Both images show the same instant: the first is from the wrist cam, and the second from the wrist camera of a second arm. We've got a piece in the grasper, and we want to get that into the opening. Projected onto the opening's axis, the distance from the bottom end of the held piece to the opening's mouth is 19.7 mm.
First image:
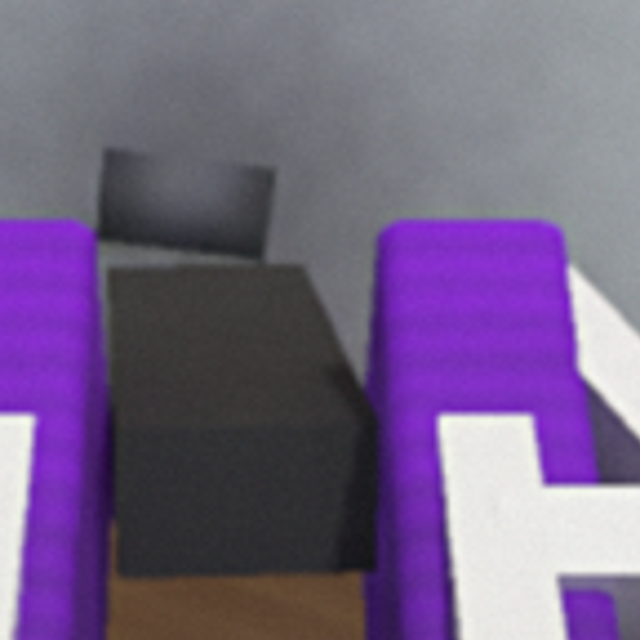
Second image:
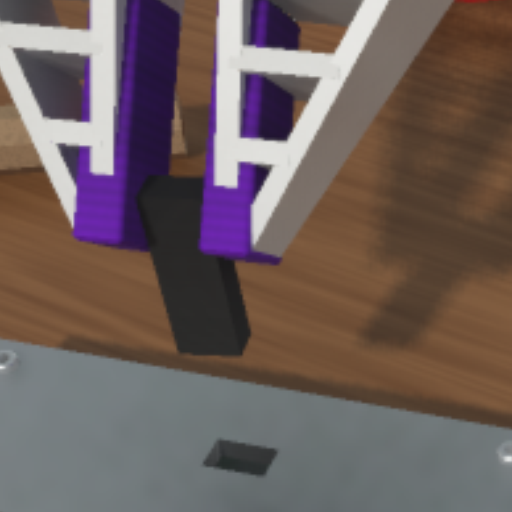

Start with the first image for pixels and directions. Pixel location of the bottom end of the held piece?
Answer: (205, 321)
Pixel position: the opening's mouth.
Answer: (184, 211)
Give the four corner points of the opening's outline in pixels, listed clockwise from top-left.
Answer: (103, 147), (277, 168), (264, 274), (91, 254)
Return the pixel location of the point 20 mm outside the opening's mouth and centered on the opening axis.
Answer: (180, 291)
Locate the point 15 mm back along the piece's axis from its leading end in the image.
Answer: (228, 416)
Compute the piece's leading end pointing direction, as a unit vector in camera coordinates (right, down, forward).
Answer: [-0.07, -0.15, 0.99]
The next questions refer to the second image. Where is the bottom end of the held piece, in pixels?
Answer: (215, 343)
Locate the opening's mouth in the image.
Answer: (240, 457)
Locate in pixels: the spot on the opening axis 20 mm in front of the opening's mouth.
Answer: (220, 349)
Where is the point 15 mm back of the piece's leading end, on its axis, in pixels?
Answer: (191, 252)
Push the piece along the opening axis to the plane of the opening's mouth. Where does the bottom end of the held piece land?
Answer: (235, 450)
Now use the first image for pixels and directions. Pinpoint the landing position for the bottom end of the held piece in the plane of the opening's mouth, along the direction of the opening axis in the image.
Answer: (204, 236)
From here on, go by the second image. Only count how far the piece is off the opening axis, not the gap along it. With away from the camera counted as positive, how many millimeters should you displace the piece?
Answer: -1.7 mm
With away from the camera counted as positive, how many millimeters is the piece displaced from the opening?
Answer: 1.7 mm
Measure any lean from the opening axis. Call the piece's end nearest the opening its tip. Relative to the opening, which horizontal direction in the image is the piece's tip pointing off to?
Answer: Right
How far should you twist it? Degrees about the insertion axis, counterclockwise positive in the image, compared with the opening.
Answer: -6.9
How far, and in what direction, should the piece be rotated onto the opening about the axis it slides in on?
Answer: 6.9 degrees clockwise
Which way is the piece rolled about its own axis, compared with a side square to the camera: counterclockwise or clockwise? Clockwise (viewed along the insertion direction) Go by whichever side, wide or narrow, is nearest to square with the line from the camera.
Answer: clockwise
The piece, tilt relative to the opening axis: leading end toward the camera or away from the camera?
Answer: toward
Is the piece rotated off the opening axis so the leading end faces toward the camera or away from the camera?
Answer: toward
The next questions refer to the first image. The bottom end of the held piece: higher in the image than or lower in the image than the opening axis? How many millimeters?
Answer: 1.4 mm lower
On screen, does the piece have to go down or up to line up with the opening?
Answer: Up
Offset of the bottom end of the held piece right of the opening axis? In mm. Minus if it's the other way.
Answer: 1.1
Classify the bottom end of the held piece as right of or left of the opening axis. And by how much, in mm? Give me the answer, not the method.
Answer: 1.1 mm right
